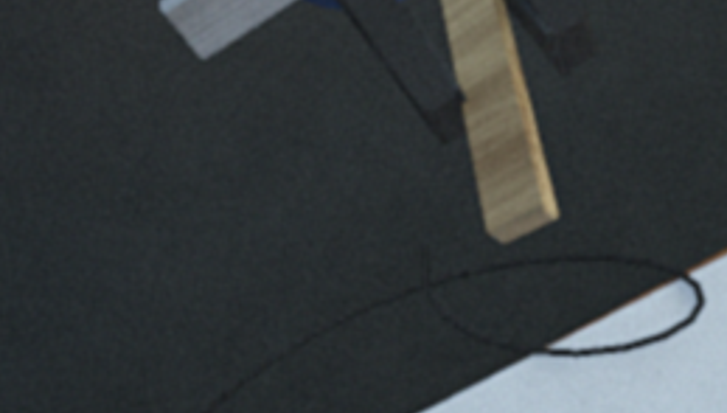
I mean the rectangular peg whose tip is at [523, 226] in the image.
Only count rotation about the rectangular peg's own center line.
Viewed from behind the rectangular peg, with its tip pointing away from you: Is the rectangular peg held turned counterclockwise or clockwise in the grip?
Clockwise

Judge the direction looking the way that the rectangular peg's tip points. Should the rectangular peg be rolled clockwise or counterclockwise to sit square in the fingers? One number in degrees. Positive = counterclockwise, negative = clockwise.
15

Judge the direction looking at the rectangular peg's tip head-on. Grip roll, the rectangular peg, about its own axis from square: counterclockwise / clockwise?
Counterclockwise
